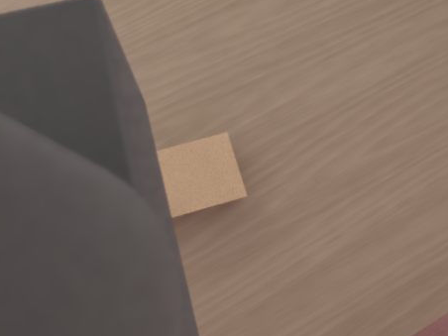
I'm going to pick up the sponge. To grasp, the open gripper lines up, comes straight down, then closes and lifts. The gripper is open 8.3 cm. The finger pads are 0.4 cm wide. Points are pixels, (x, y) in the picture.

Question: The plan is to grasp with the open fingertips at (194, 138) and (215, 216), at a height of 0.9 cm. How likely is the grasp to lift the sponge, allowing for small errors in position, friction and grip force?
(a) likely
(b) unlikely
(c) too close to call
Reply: a
